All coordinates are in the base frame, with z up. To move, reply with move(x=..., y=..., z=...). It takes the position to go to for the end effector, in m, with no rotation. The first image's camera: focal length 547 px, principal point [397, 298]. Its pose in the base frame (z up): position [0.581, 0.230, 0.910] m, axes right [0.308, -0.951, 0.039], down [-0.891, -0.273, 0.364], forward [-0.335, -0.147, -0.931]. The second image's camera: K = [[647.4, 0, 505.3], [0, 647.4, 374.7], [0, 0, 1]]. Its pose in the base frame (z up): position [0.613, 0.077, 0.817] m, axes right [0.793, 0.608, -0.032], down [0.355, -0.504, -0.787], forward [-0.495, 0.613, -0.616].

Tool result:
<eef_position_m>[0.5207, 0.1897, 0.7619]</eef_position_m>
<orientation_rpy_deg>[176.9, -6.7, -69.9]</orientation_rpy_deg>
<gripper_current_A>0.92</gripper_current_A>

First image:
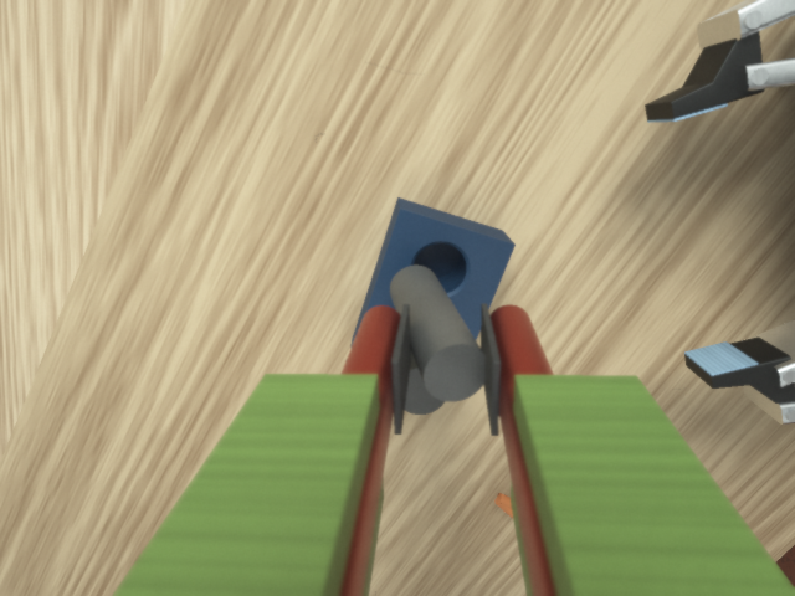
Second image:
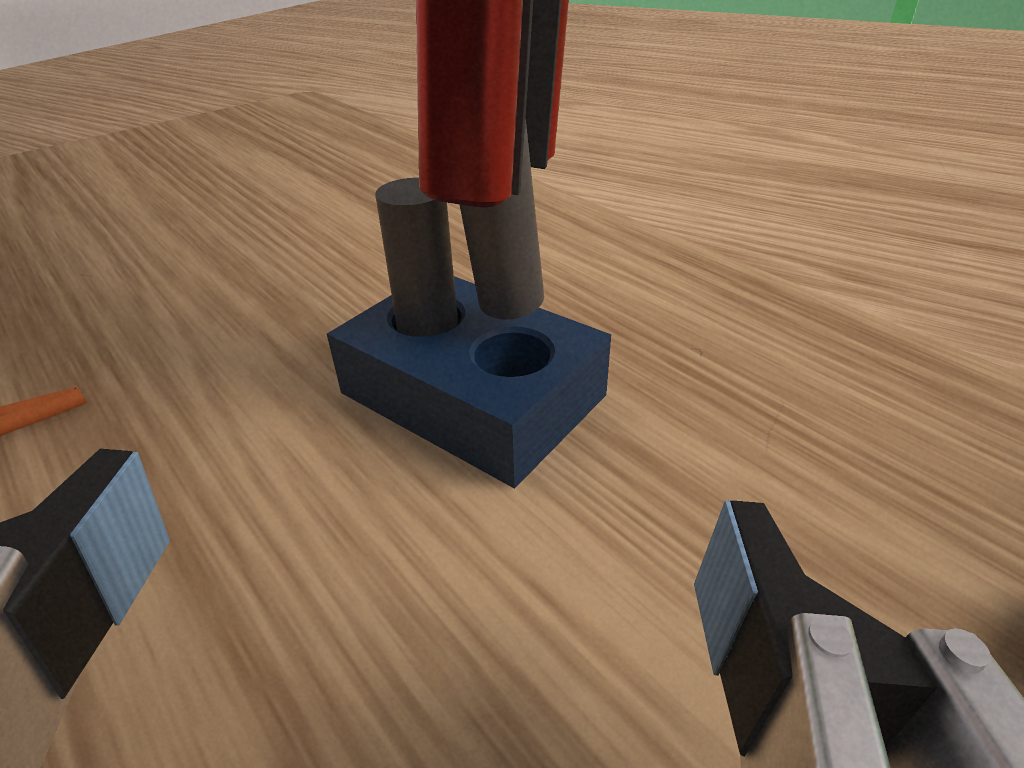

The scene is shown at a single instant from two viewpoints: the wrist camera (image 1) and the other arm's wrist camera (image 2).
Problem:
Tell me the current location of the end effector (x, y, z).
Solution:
[0.5207, 0.1897, 0.7619]

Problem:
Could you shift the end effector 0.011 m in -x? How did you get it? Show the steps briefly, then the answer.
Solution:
Now at [0.5207, 0.1897, 0.7619]
Move by [-0.0110, 0.0000, 0.0000]
x: 0.5207 - 0.0110 = 0.5097
y: 0.1897 + 0.0000 = 0.1897
z: 0.7619 + 0.0000 = 0.7619
=> move(x=0.5097, y=0.1897, z=0.7619)
